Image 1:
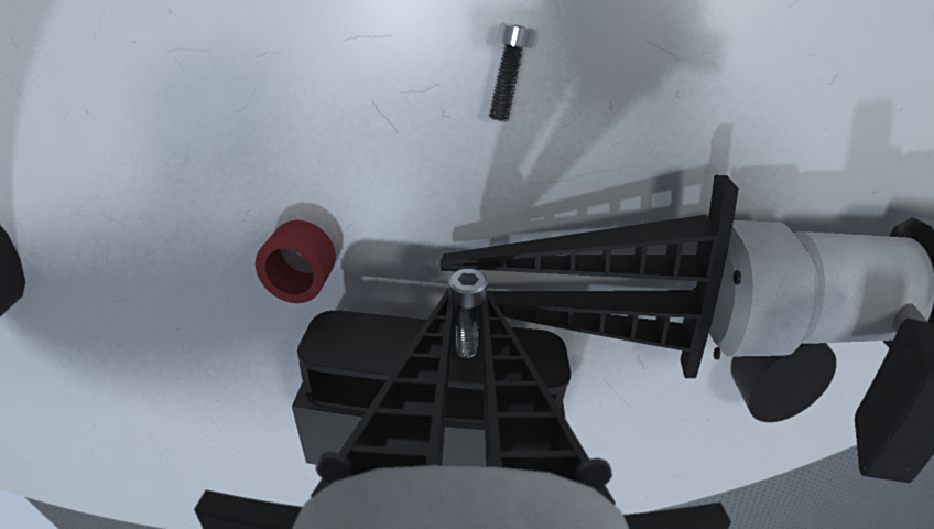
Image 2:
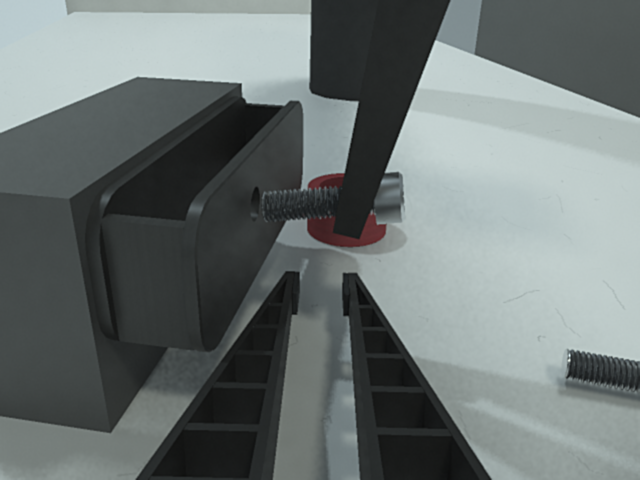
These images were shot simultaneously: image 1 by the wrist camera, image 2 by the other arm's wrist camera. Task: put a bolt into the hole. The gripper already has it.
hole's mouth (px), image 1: (463,356)
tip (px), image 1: (466,350)
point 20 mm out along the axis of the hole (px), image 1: (467,313)
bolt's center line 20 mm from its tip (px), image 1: (467,311)
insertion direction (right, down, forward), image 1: [-0.08, 0.86, 0.50]
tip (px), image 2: (264,207)
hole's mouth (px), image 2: (255,204)
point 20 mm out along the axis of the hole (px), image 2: (333,211)
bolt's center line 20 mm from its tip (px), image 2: (343,201)
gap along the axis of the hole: 2.7 mm
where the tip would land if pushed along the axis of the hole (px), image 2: (254,206)
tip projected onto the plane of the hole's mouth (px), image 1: (465,355)
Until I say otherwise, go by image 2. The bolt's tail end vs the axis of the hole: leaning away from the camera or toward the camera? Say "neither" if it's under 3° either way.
neither
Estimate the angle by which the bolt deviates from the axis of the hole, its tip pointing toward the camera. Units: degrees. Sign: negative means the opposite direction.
-0.6
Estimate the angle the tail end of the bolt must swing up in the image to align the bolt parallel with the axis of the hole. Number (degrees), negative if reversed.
-9.1
